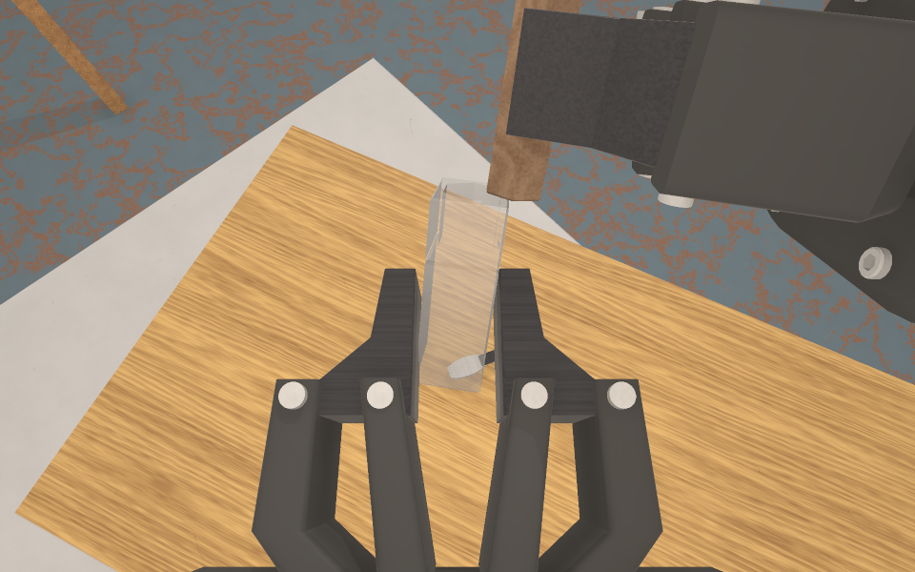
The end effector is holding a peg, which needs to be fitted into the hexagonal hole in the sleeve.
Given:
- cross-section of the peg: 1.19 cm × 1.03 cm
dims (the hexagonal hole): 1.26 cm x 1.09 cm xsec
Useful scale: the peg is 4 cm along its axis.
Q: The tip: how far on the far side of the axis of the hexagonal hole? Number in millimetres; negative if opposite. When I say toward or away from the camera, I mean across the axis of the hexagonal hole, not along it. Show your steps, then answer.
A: Tip at (513, 193), hexagonal hole at (472, 191)
Gap along the axis ≈ 0.2 mm
Pushed straight in, it lands at (513, 194)
Its miss has a component of 2.2 px away from the camera
Scale that way ≈ 1.45 px/mm
Offset = 2.2 / 1.45 = 1.5 mm
Final answer: 1.5
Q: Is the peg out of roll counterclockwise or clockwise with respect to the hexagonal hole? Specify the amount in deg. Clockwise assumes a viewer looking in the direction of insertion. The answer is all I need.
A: 1° clockwise
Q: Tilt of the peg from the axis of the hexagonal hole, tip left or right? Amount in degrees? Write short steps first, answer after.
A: Tip at (513, 193)
30 mm back along its center line: (544, 19)
If it were straight, that would be at (540, 19)
The difference has a component of 3.7 px right
At about 6.01 px/mm, that's 3.7 / 6.01 = 0.6 mm
Its back end leans asin(0.6 / 30) = 1° that way, so its tip points left
Final answer: 1° left
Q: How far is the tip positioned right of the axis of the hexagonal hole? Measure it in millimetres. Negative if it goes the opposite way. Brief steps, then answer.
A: Tip at (513, 193), hexagonal hole at (472, 191)
Gap along the axis ≈ 0.2 mm
Pushed straight in, it lands at (513, 194)
Its miss has a component of 40.1 px right
Scale that way ≈ 5.17 px/mm
Offset = 40.1 / 5.17 = 7.8 mm
Final answer: 7.8
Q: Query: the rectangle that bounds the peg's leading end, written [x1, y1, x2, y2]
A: [486, 185, 539, 202]
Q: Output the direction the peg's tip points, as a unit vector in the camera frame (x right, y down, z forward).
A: [-0.12, 0.88, 0.45]
